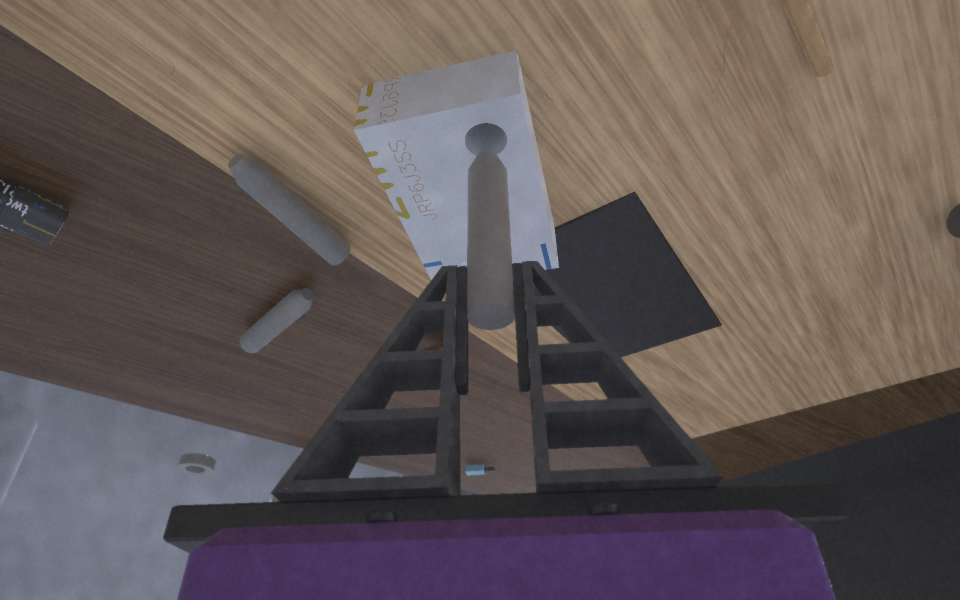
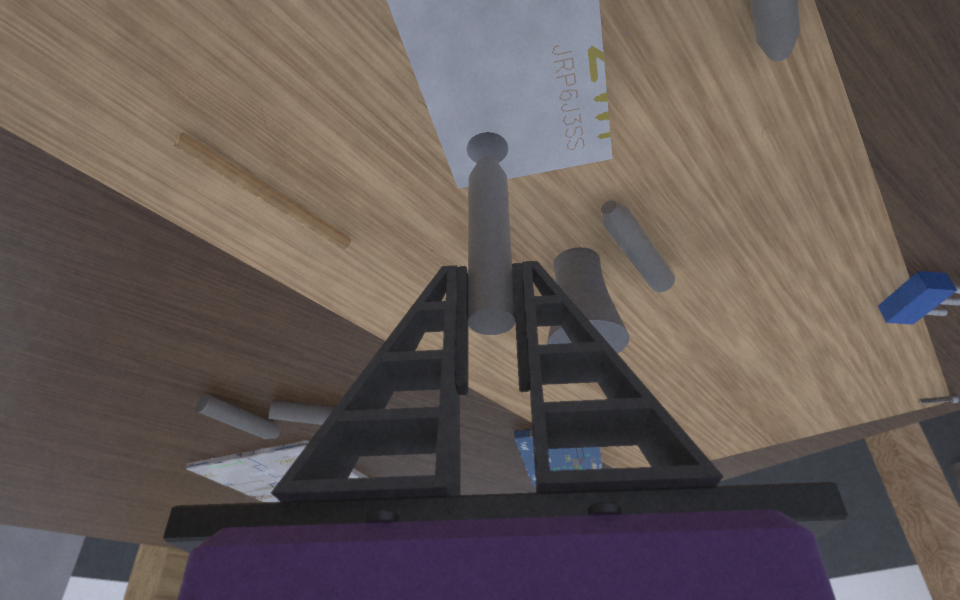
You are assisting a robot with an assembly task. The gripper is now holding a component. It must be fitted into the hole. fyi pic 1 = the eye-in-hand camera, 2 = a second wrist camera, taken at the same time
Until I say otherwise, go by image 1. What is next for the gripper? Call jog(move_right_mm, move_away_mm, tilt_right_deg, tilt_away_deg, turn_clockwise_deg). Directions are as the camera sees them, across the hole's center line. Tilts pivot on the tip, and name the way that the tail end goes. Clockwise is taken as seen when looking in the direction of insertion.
jog(-0.1, -0.4, 0, 0, 0)
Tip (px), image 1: (486, 158)
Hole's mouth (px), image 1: (485, 140)
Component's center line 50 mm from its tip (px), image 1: (490, 313)
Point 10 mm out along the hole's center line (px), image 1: (486, 165)
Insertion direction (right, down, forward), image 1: [-0.01, -0.81, 0.59]
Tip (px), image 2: (487, 164)
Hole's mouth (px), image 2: (487, 149)
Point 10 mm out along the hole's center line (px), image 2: (488, 174)
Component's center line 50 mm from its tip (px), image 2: (491, 319)
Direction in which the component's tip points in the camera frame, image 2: [-0.01, -0.81, 0.59]
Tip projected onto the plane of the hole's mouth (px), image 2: (486, 148)
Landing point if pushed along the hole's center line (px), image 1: (486, 141)
